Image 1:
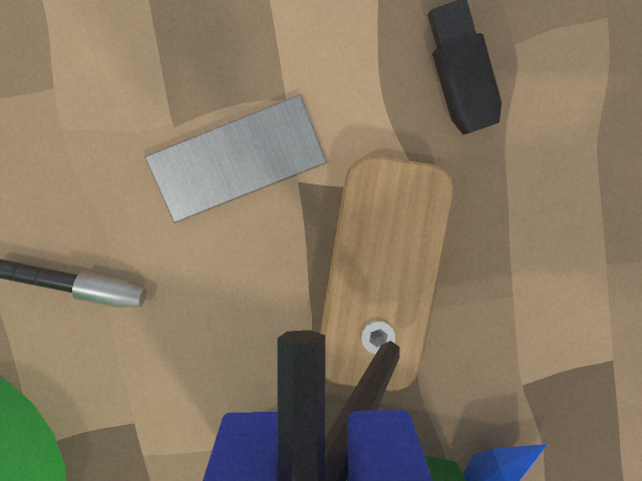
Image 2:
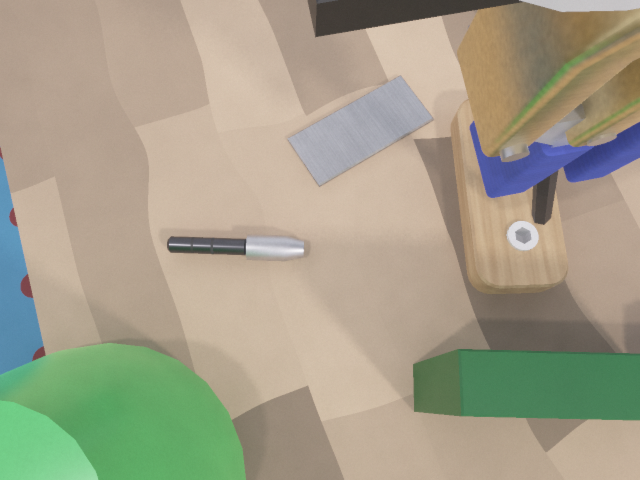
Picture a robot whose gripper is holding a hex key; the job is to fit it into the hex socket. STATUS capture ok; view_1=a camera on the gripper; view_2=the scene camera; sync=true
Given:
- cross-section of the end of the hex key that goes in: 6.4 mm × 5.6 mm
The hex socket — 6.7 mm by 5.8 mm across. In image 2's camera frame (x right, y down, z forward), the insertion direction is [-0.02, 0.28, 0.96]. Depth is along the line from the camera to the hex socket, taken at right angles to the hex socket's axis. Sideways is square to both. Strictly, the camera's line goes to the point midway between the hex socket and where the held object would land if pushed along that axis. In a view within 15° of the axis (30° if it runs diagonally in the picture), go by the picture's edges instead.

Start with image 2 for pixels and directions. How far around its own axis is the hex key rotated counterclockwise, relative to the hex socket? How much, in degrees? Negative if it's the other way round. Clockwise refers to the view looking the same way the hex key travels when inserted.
9

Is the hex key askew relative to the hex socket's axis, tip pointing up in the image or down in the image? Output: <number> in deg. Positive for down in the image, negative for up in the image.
0

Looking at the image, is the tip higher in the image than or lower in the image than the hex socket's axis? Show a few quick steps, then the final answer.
Tip at (541, 216), hex socket at (523, 235)
Gap along the axis ≈ 15.1 mm
Pushed straight in, it lands at (524, 229)
Its miss has a component of 5.8 px up in the image
Scale that way ≈ 2.59 px/mm
Offset = 5.8 / 2.59 = 2.2 mm
=> higher

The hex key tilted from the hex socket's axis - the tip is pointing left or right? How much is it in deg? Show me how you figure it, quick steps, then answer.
Tip at (541, 216)
30 mm back along its center line: (544, 186)
If it were straight, that would be at (582, 184)
The difference has a component of 35.7 px left
At about 3.34 px/mm, that's 35.7 / 3.34 = 10.7 mm
Its back end leans asin(10.7 / 30) = 21° that way, so its tip points right
=> right, 21°
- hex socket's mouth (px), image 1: (378, 338)
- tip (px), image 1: (390, 350)
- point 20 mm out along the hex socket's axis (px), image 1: (390, 364)
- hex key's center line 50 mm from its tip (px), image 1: (347, 434)
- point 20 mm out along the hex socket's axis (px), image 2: (545, 218)
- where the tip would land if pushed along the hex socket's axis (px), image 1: (381, 332)

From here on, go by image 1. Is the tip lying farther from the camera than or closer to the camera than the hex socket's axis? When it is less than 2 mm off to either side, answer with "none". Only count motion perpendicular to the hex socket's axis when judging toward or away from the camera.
none

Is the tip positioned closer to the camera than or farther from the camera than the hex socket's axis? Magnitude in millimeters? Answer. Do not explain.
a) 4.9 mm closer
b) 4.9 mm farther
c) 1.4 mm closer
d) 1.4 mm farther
c

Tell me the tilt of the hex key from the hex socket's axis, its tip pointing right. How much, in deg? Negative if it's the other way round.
17

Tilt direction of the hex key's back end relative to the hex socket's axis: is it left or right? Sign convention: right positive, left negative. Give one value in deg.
-17
